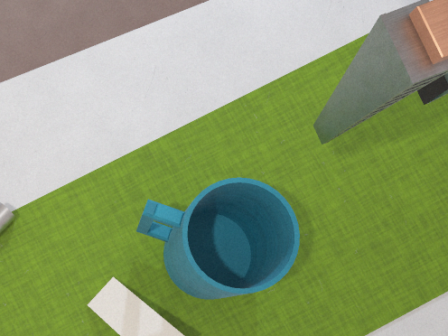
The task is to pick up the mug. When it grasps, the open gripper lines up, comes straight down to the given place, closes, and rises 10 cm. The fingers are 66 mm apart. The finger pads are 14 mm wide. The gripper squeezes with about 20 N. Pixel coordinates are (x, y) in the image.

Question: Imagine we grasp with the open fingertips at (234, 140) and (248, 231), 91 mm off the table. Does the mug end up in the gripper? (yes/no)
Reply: yes
